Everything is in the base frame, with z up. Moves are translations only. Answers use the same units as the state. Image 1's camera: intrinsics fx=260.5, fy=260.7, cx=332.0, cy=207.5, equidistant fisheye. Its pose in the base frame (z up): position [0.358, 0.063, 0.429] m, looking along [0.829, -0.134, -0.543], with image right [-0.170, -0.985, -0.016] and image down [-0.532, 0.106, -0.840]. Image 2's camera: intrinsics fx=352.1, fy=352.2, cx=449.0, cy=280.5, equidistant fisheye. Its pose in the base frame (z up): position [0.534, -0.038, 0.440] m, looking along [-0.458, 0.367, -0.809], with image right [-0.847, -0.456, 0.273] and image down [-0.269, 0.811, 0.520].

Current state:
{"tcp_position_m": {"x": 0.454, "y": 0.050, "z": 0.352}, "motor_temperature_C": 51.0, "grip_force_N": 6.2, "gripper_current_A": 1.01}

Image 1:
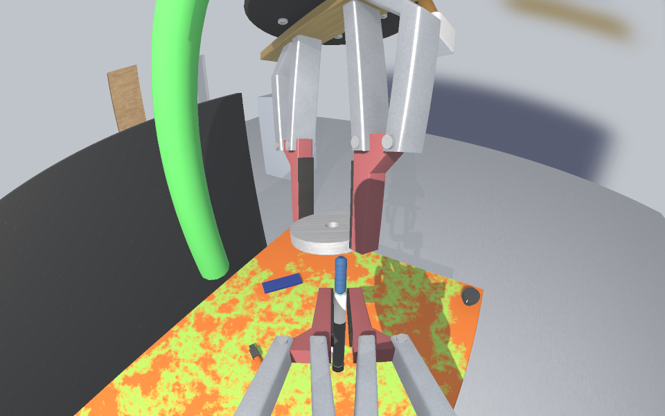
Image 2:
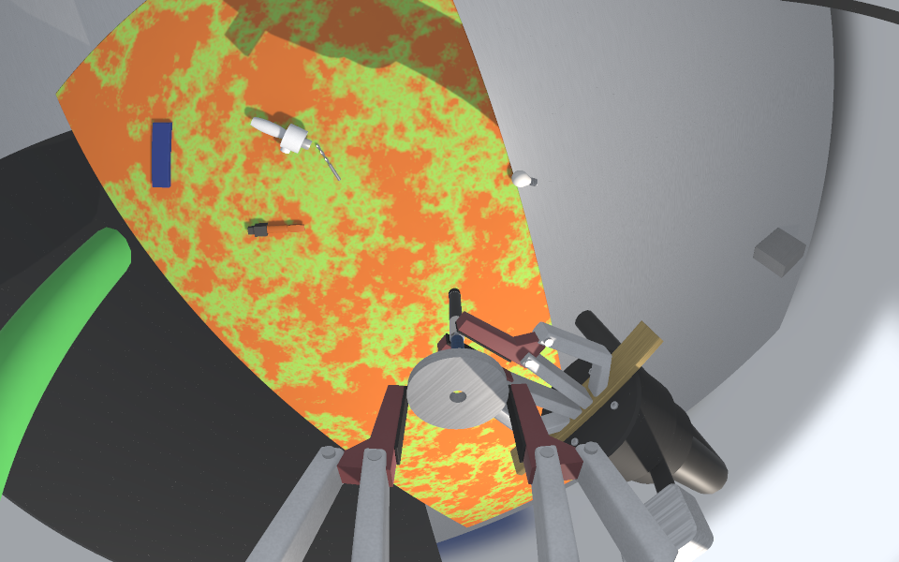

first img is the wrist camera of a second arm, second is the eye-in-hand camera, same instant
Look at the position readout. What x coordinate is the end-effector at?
0.454
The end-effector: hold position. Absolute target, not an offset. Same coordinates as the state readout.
{"x": 0.454, "y": 0.050, "z": 0.352}
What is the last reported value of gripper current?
1.01 A
